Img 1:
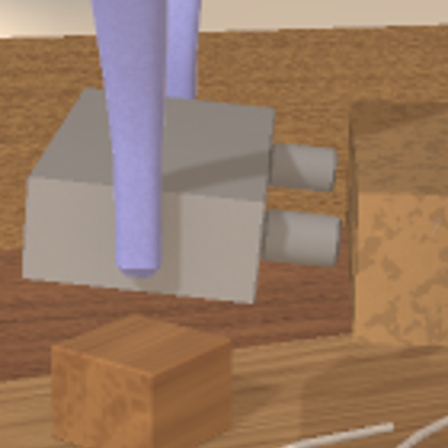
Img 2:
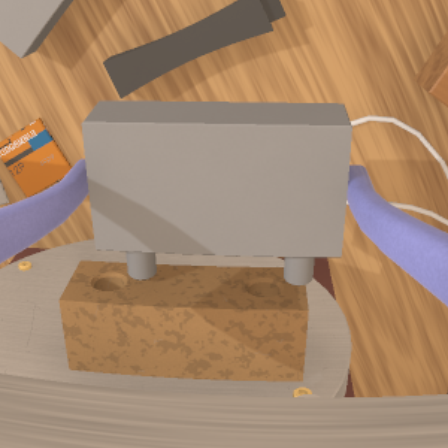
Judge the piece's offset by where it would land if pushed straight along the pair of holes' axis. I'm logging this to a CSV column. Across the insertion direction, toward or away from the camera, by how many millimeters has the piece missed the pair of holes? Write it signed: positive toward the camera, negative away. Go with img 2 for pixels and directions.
-0.8

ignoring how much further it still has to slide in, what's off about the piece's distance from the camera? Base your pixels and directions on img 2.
it's too far

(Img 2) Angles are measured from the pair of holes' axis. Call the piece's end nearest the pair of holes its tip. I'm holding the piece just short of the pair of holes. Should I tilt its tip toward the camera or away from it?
Toward the camera.

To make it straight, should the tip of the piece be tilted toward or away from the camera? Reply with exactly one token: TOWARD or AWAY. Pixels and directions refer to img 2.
TOWARD

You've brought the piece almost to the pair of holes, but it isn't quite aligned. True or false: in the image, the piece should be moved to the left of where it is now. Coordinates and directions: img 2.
True

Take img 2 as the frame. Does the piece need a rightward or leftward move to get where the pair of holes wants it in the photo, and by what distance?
Leftward, 9.6 mm
